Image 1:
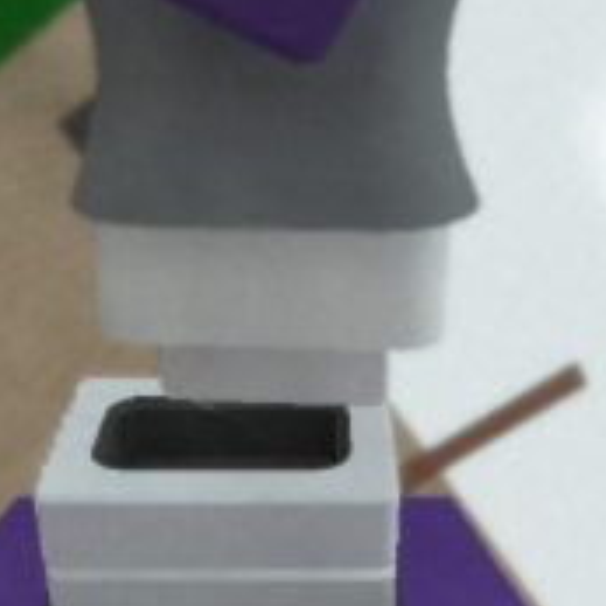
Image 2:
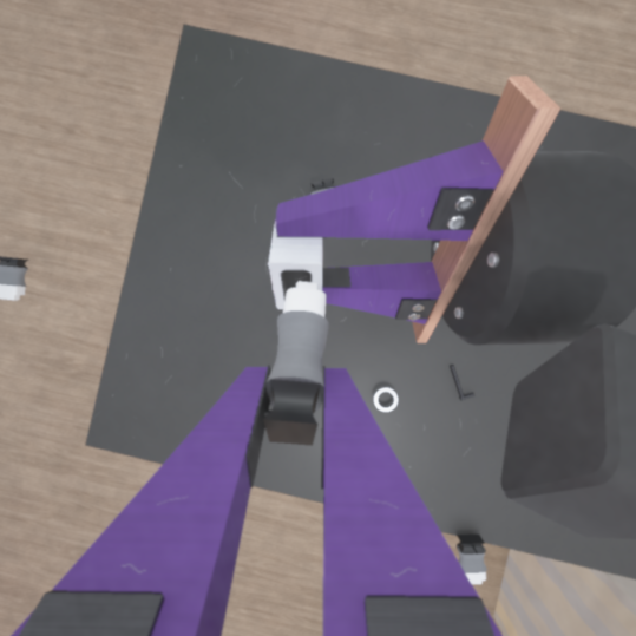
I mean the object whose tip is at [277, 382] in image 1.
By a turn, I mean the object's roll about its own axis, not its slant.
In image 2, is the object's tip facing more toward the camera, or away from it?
Away
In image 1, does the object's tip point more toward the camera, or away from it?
Away
